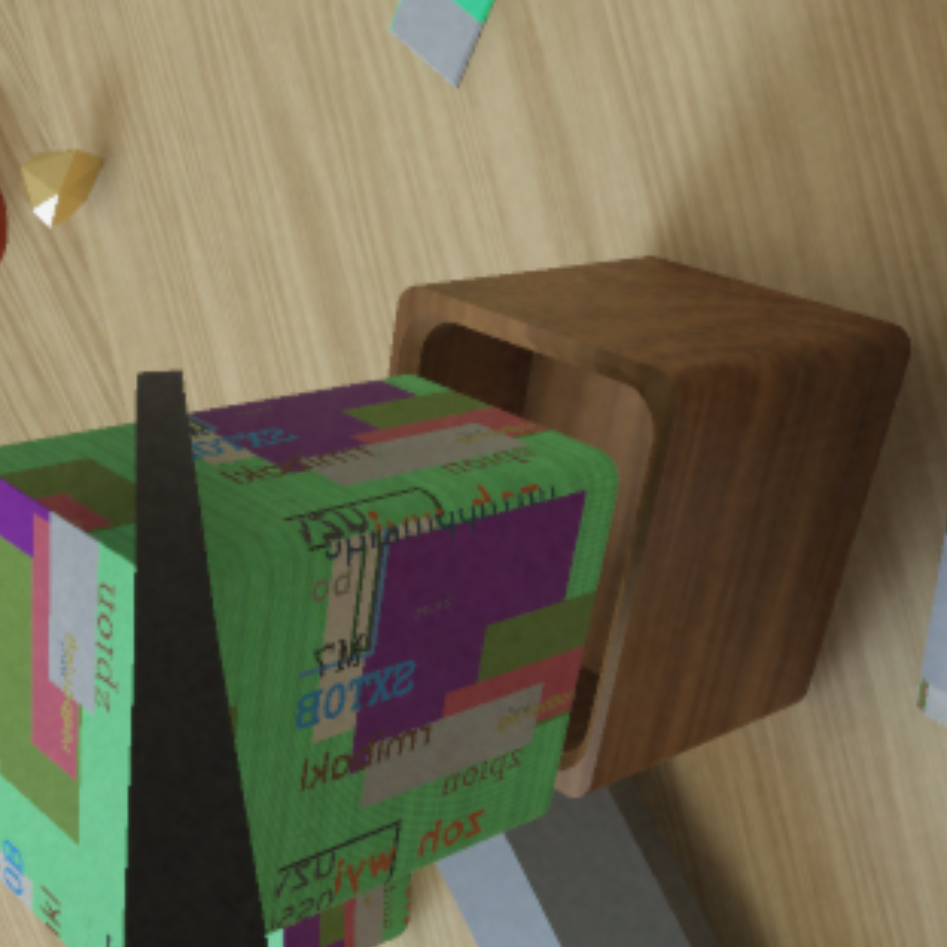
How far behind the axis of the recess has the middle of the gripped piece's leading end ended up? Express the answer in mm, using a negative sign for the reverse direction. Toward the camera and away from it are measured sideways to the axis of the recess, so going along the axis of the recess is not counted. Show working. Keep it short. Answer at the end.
Leading end at [471, 596], recess at [492, 541]
Gap along the axis ≈ 18.6 mm
Pushed straight in, it lands at [577, 565]
Its miss has a component of 76.4 px toward the viewer
Scale that way ≈ 5.95 px/mm
Offset = 76.4 / 5.95 = 12.8 mm
Final answer: -12.8
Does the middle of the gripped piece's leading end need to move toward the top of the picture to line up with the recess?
yes
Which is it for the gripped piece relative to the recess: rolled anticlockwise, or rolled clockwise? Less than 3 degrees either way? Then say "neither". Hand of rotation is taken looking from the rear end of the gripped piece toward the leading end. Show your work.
Across its leading end, its midline runs from [443, 760] to [503, 410]
Matched to the recess, that would run from [443, 760] to [503, 410]
So it's rolled about 0°
Final answer: neither
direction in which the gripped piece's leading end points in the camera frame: [0.79, -0.25, 0.56]
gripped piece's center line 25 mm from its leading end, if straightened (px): [306, 645]
